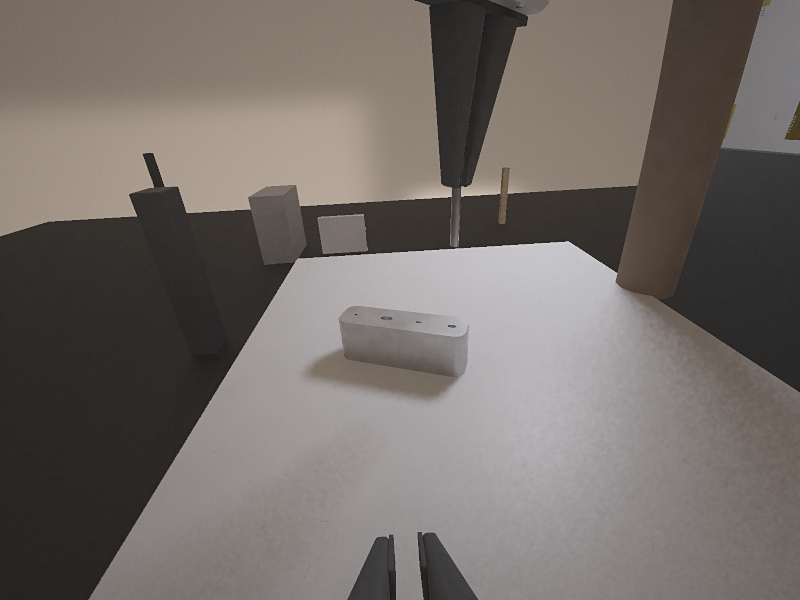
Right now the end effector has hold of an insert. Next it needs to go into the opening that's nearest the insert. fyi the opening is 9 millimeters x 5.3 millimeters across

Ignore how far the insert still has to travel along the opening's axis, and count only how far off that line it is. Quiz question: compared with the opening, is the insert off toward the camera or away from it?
Away from it

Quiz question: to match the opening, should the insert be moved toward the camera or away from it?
Toward it

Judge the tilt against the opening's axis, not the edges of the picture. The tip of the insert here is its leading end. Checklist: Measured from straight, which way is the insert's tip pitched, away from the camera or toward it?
The tip is pitched 5° away from the camera.

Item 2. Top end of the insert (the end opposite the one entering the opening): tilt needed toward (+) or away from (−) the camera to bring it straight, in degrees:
-5°
